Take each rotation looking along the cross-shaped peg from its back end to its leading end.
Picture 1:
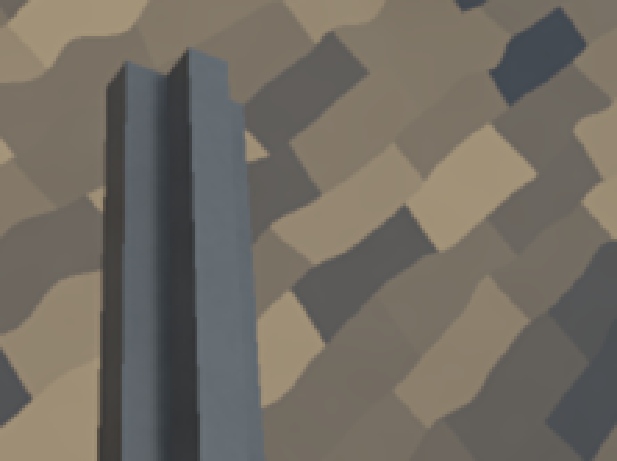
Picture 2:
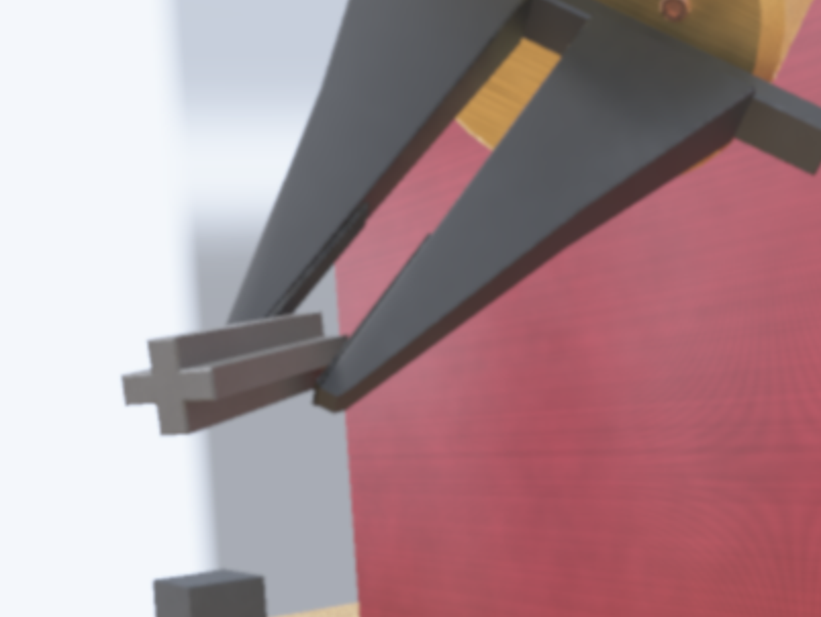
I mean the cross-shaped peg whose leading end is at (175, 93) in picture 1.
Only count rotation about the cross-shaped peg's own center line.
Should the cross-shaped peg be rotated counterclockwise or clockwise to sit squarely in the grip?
Counterclockwise
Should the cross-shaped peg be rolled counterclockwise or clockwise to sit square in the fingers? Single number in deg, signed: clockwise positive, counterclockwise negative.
-30.3
